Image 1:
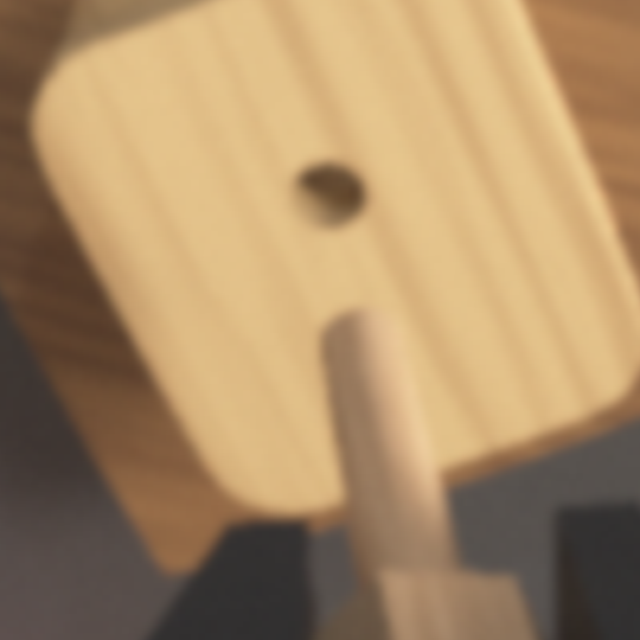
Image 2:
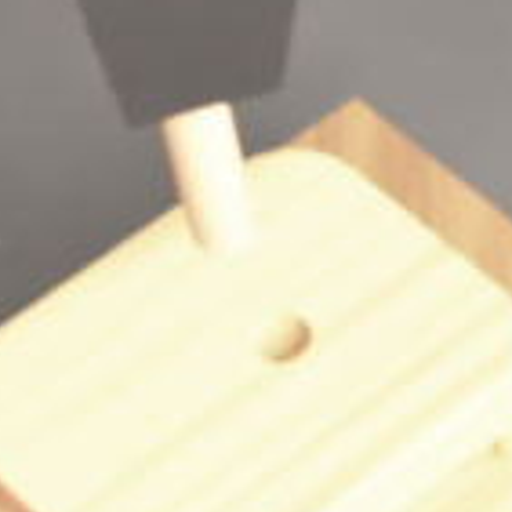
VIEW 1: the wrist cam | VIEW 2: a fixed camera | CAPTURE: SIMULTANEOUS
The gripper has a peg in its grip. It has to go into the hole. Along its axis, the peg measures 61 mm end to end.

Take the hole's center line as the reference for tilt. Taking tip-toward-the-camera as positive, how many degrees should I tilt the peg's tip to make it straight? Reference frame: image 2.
5 degrees

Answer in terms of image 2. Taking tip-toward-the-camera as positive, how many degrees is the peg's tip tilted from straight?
-5 degrees

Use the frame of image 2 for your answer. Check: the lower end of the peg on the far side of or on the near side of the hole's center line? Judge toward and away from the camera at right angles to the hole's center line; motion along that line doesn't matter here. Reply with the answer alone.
Near side

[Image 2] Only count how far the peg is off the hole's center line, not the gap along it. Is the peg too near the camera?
Yes

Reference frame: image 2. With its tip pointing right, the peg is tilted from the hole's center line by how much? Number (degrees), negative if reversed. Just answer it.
-1

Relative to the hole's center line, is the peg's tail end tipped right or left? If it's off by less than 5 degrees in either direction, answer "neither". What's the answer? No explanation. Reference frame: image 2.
neither
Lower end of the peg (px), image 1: (360, 342)
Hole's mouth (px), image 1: (327, 196)
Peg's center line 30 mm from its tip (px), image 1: (406, 562)
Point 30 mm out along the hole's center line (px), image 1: (328, 363)
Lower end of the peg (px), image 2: (223, 229)
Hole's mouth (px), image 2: (280, 337)
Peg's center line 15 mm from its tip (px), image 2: (199, 138)
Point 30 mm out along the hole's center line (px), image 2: (229, 150)
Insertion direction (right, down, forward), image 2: [0.00, 0.55, 0.84]
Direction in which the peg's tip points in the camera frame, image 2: [-0.03, 0.48, 0.87]
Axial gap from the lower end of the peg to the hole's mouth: 21.8 mm
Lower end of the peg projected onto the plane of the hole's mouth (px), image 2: (260, 362)
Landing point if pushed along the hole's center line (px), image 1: (355, 224)

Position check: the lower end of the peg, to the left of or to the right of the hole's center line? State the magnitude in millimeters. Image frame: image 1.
Right, 2.5 mm

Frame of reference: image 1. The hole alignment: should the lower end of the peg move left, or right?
Left
